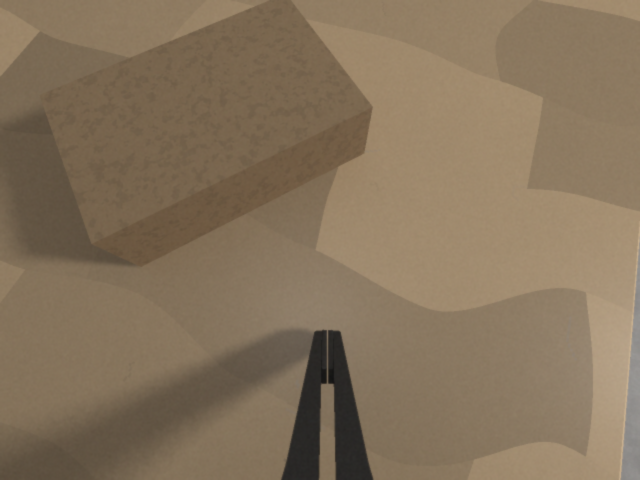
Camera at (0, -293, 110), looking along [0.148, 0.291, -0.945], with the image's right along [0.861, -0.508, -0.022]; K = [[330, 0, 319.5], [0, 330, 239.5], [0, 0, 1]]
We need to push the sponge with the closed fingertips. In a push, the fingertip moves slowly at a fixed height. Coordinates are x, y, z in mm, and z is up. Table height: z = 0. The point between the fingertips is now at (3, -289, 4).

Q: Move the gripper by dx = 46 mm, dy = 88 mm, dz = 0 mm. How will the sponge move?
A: It slides, and turns counterclockwise by about 35° (seen from above).

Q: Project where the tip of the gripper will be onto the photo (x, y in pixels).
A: (312, 84)

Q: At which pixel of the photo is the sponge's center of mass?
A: (215, 126)
